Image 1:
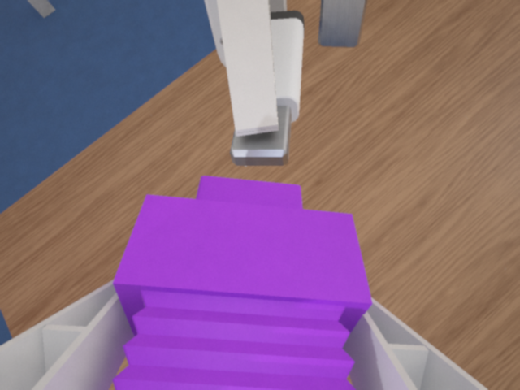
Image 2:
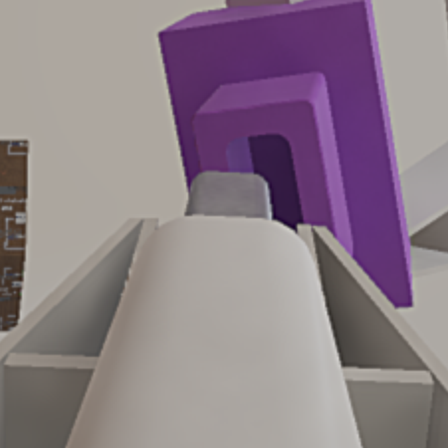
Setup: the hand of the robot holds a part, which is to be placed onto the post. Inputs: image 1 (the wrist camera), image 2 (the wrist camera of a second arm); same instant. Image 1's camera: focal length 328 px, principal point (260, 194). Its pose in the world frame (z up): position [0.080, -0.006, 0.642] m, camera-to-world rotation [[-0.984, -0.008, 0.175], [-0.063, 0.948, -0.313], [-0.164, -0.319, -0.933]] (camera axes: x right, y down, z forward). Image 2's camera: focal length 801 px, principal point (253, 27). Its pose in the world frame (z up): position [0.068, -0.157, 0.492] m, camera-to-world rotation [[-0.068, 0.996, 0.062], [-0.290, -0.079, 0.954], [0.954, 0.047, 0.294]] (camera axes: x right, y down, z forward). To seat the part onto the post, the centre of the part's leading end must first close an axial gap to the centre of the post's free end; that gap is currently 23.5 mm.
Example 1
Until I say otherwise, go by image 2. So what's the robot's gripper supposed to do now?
Swing the part's tail end 11 degrees left and 5 degrees to the far side, pivoting on its leading end. Turn it 13 degrees counterclockwise, as seen from its tail end. Move the part 6.3 mm left and 0.7 mm to the near side. Then push it straight on.
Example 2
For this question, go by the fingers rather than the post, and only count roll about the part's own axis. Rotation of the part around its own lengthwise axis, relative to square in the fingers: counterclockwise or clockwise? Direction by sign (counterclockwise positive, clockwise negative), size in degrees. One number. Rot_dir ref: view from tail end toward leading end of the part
-2
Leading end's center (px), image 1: (249, 199)
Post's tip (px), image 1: (258, 161)
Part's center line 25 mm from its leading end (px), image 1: (244, 259)
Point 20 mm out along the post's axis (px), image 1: (253, 201)
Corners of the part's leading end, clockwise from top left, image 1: (200, 174), (301, 184), (291, 222), (201, 213)
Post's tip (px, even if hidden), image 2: (225, 261)
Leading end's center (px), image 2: (269, 211)
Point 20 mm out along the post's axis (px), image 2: (228, 215)
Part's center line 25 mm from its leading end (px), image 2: (288, 161)
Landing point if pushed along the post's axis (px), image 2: (275, 264)
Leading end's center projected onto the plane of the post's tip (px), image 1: (256, 150)
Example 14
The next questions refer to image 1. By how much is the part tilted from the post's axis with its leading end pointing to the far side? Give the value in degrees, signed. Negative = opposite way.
11
